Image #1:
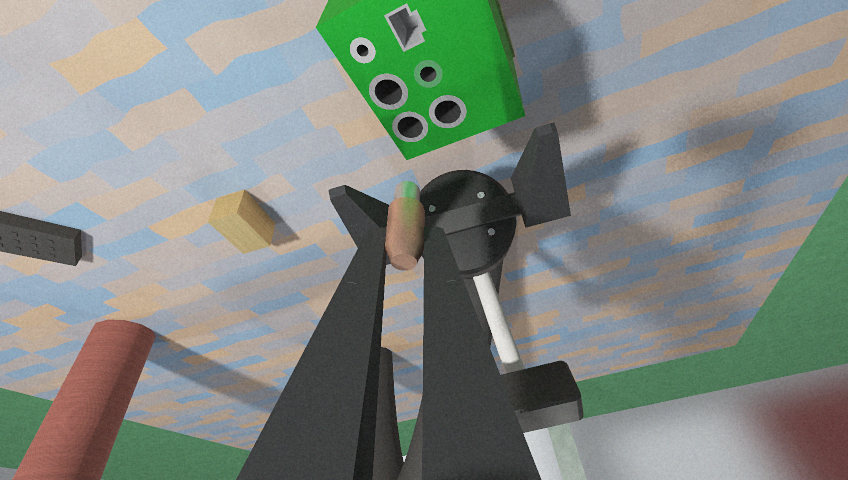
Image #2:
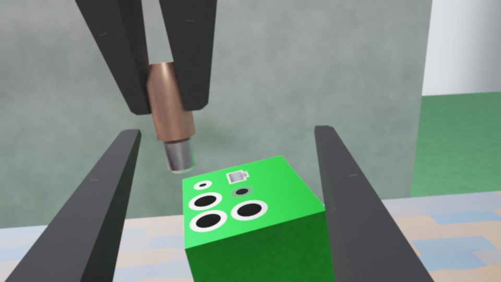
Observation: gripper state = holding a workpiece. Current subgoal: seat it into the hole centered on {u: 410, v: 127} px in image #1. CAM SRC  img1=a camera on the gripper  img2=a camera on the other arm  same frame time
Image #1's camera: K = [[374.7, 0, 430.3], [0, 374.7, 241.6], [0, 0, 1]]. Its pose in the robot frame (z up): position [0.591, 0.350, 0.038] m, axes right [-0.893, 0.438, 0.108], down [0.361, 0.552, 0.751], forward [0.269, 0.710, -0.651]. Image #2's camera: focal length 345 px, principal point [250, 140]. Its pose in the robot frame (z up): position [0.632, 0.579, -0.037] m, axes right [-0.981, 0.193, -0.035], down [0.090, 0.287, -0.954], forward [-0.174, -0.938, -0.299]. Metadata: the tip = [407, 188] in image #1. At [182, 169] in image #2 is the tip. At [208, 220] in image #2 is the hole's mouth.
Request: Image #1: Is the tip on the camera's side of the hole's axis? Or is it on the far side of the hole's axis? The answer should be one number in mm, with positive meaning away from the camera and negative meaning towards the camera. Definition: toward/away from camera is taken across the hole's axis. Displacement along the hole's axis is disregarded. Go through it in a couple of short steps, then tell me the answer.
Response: Image #1: tip at [407, 188], hole at [410, 127]
Image #2: tip at [182, 169], hole at [208, 220]
Let g be the gap along the axis, d the offset away from image #1's camera, and s the offset to the right in image #1
s ≈ 1.2 mm
In image #1 it looks 25.7 mm out along the axis: 0.59 g + 0.81 d = 25.7
In image #2 it looks 21.7 mm out along the axis: 0.87 g - 0.41 d - 0.29 s = 21.7
Solving: g = 30.0 mm, d = 9.9 mm
Answer: 9.9

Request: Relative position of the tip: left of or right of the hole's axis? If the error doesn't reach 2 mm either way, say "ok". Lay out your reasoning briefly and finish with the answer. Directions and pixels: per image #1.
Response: Tip at [407, 188], hole at [410, 127]
Gap along the axis ≈ 30.0 mm
Pushed straight in, it lands at [411, 144]
Its miss has a component of 2.5 px right
Scale that way ≈ 2.1 px/mm
Offset = 2.5 / 2.1 = 1.2 mm
Answer: ok

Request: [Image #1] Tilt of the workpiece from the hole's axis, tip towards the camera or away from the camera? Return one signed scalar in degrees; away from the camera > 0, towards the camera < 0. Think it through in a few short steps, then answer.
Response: Tip at [407, 188]
30 mm back along its center line: [404, 238]
If it were straight, that would be at [402, 243]
The difference has a component of 4.1 px towards the camera
At about 1.55 px/mm, that's 4.1 / 1.55 = 2.6 mm
Its rear end leans asin(2.6 / 30) = 5° that way, so its tip points away from the camera
Answer: 5
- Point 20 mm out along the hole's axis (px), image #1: [407, 155]
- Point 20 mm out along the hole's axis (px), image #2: [198, 180]
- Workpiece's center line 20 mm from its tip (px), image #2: [173, 120]
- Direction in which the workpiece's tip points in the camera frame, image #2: [0.12, 0.96, 0.25]
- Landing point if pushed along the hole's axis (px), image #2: [199, 234]
